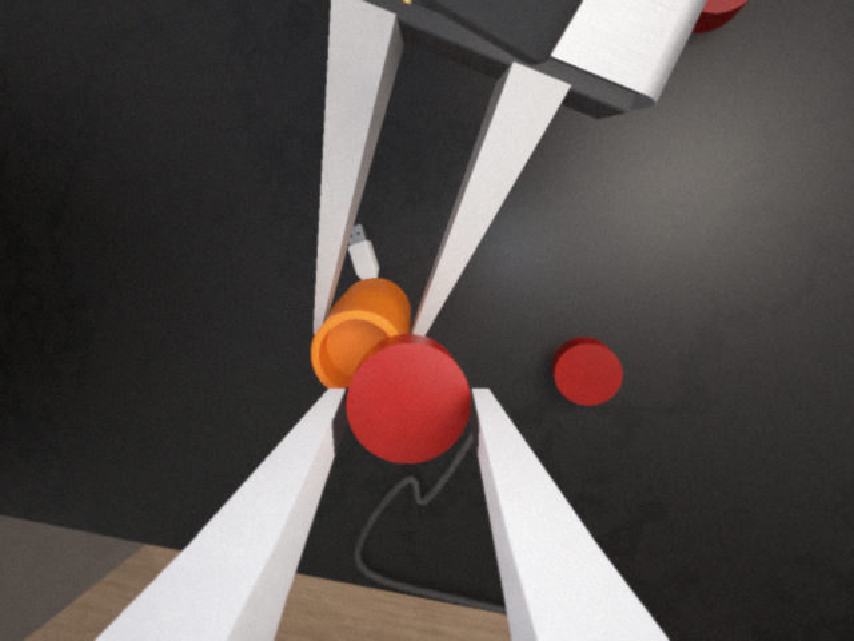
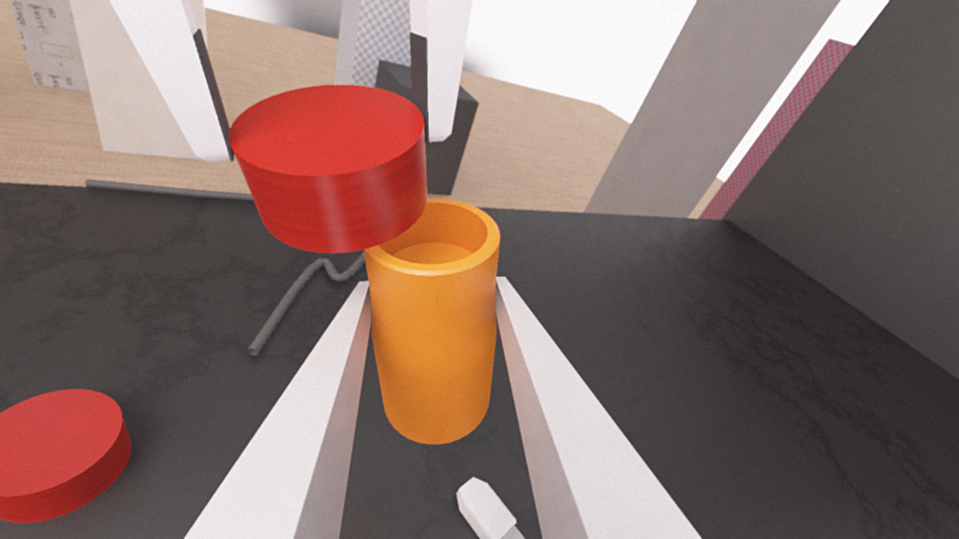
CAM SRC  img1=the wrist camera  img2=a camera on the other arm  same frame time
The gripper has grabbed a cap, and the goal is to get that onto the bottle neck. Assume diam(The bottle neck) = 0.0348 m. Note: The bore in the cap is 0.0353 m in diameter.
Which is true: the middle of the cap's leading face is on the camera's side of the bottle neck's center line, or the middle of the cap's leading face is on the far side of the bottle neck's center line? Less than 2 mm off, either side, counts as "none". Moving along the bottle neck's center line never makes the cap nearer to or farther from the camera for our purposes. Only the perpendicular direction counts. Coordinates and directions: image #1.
Far side
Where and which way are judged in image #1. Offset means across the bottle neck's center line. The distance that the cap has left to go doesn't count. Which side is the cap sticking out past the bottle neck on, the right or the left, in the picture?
right
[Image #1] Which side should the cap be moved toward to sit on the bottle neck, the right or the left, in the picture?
left
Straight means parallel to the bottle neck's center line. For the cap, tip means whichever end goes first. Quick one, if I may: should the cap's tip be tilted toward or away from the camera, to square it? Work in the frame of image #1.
Toward
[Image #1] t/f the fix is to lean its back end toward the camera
false
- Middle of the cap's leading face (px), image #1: x=407, y=386
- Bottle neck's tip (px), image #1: x=357, y=356
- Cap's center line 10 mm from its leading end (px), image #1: x=408, y=395
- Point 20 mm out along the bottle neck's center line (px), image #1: x=349, y=377
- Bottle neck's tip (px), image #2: x=432, y=230
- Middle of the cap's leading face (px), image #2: x=347, y=198
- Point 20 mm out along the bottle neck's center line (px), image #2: x=429, y=155
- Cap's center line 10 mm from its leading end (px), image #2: x=339, y=162
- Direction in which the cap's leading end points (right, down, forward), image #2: [-0.06, 0.69, 0.73]
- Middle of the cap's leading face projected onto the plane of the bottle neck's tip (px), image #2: x=352, y=226
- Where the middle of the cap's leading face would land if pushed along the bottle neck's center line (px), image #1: x=407, y=377
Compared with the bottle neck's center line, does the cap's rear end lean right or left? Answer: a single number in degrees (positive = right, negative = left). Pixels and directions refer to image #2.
-1
